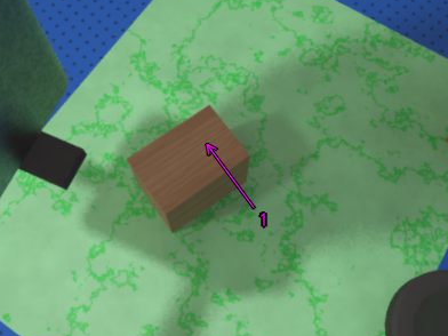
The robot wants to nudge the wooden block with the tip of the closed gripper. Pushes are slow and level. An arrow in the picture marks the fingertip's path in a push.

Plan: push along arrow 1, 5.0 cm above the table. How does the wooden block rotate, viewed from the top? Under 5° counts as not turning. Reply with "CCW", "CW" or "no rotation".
CCW
